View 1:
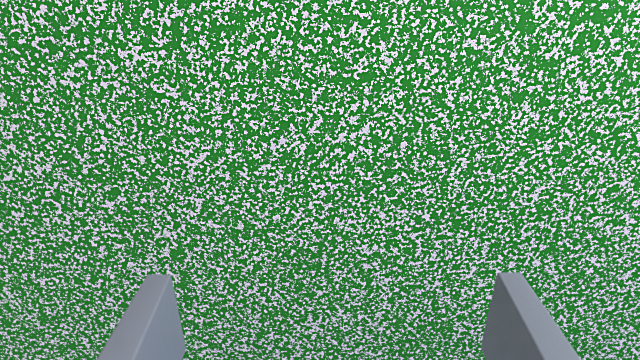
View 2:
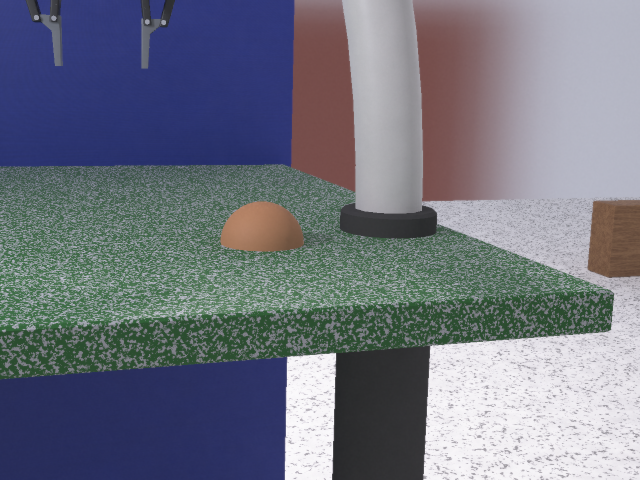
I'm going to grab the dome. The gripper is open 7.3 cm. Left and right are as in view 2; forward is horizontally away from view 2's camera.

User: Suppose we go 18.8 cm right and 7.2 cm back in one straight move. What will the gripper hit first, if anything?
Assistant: Nothing
